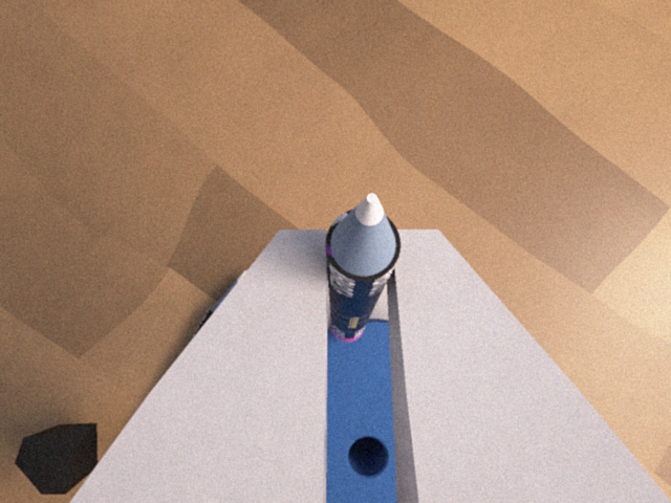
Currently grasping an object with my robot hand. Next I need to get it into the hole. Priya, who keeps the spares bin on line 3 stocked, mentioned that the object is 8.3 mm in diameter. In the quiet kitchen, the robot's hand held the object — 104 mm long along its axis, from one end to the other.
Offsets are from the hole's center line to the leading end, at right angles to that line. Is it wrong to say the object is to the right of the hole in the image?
Yes
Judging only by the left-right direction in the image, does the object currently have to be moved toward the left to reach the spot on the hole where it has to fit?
No
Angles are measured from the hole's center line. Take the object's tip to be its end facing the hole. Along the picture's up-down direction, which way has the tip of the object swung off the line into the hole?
Downward
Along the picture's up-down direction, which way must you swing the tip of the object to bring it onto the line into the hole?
Upward
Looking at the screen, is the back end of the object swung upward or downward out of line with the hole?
upward
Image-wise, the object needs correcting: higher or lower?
Lower
